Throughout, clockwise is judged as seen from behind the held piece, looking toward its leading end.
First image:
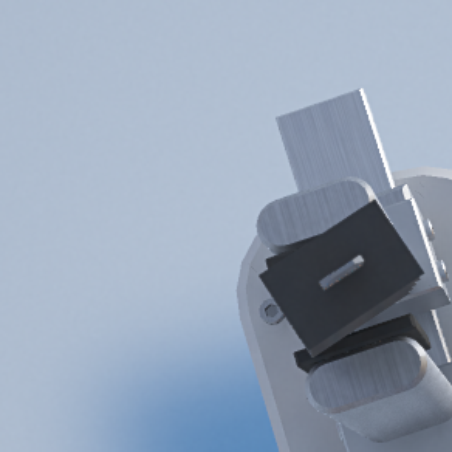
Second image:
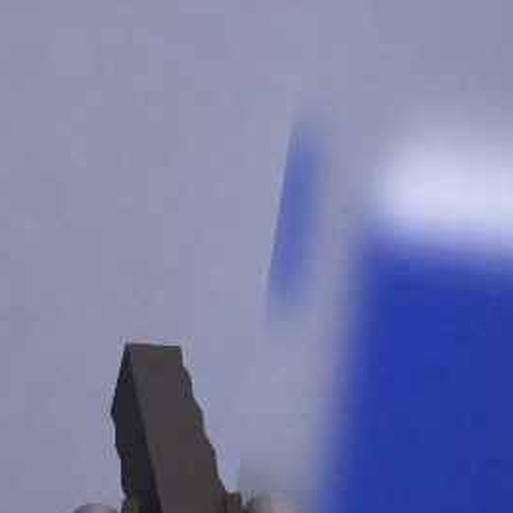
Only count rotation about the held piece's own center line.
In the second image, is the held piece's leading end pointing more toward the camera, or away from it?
away
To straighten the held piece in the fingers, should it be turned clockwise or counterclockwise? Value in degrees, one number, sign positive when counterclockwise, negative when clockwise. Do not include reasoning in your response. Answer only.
17
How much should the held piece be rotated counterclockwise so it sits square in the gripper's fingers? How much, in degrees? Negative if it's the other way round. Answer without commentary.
17
